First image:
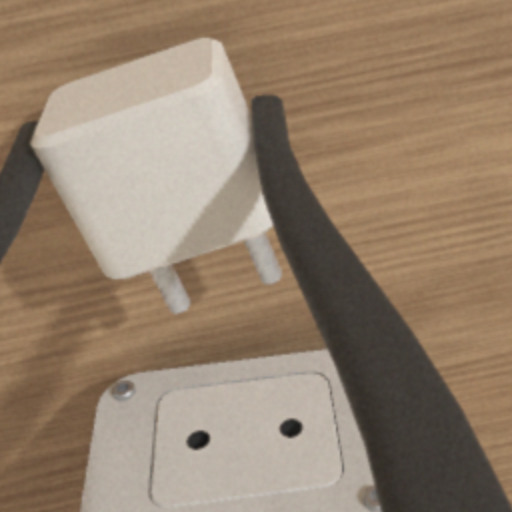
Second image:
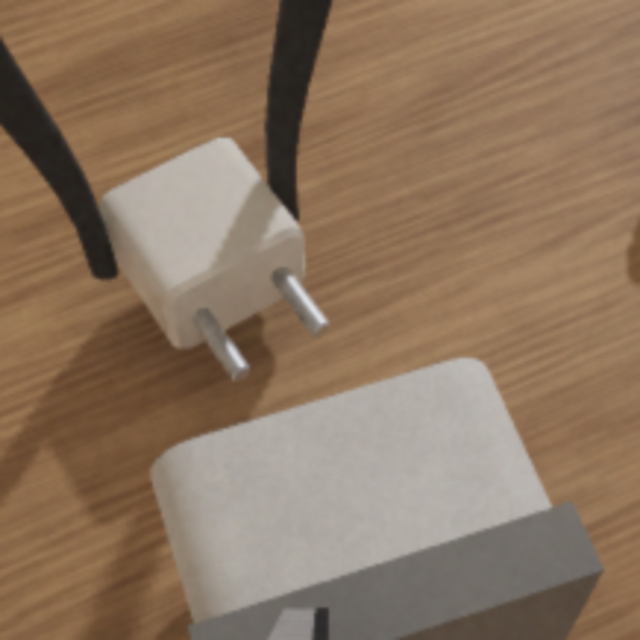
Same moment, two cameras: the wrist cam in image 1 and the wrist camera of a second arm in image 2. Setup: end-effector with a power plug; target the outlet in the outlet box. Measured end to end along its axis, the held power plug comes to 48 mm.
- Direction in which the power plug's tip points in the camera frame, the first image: [0.31, 0.83, 0.47]

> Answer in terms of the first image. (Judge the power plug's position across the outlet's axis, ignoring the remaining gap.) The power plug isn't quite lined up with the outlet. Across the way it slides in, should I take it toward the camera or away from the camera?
toward
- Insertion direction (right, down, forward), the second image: [0.32, 0.85, -0.42]
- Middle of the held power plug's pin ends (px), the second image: (282, 353)
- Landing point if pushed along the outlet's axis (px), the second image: (330, 482)
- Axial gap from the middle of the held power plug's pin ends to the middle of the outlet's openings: 30.5 mm
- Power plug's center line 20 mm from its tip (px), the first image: (188, 213)
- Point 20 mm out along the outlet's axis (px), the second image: (296, 376)
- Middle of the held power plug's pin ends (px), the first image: (226, 292)
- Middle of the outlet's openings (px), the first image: (244, 434)
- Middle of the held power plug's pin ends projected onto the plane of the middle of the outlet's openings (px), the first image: (244, 404)
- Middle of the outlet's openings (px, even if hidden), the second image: (329, 464)
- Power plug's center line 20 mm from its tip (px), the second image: (233, 284)

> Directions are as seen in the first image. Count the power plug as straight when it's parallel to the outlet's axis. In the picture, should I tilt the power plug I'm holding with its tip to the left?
Yes

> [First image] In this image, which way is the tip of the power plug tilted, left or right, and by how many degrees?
Right, 13 degrees
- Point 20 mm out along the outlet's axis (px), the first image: (233, 361)

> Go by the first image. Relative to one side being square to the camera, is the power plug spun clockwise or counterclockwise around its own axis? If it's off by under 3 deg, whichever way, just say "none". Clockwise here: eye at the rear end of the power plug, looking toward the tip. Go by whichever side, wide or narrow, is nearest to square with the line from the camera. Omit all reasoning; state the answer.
Clockwise
